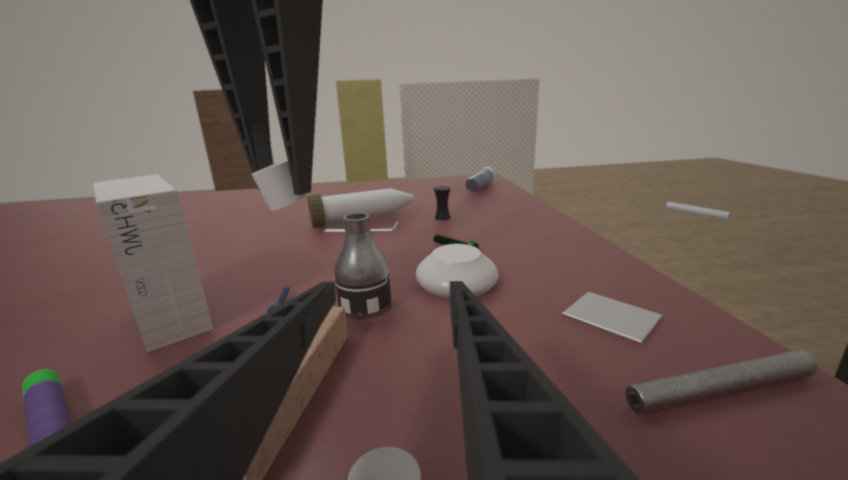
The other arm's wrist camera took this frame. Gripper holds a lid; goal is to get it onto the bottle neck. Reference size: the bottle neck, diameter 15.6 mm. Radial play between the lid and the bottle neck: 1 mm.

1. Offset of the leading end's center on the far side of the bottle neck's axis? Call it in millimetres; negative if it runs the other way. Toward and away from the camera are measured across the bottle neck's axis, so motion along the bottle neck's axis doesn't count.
-4.3
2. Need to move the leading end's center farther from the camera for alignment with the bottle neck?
yes
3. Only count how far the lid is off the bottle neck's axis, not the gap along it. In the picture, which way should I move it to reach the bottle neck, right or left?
right
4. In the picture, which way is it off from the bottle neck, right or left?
left
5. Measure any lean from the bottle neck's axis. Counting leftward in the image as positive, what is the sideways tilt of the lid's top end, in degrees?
18°
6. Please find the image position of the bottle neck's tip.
(356, 216)
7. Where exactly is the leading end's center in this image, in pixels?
(289, 202)
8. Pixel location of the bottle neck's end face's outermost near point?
(357, 220)
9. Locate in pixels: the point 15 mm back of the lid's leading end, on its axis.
(277, 177)
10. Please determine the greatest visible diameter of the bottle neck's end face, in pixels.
26
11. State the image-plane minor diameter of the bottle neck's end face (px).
7
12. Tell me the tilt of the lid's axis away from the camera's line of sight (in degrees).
81
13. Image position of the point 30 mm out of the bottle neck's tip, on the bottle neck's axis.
(351, 167)
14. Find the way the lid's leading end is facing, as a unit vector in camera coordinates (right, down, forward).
[0.34, 0.87, 0.36]
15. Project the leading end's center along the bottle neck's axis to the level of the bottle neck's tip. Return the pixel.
(293, 225)
